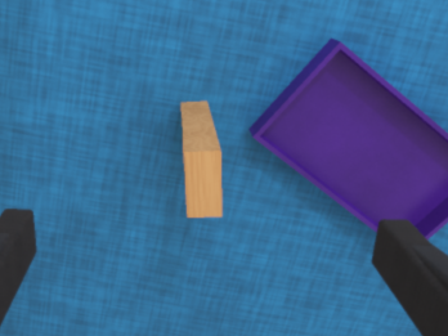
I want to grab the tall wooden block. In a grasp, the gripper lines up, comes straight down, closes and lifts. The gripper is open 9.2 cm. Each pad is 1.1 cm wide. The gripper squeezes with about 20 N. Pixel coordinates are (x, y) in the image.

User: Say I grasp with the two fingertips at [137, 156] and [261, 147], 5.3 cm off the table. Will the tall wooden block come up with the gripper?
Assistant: Yes
